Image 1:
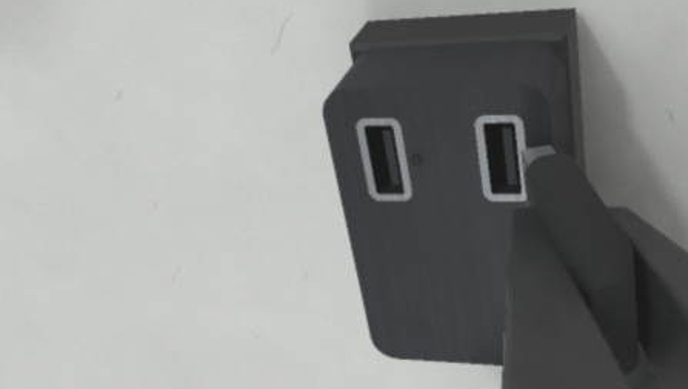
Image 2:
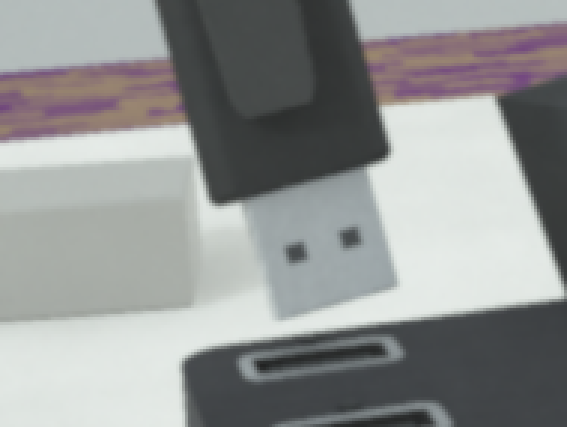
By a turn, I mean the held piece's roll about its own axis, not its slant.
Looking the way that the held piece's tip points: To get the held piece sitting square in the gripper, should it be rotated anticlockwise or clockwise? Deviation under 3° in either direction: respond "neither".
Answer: Clockwise
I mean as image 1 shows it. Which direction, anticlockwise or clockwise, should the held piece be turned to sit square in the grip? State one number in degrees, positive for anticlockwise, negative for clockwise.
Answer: -8.9
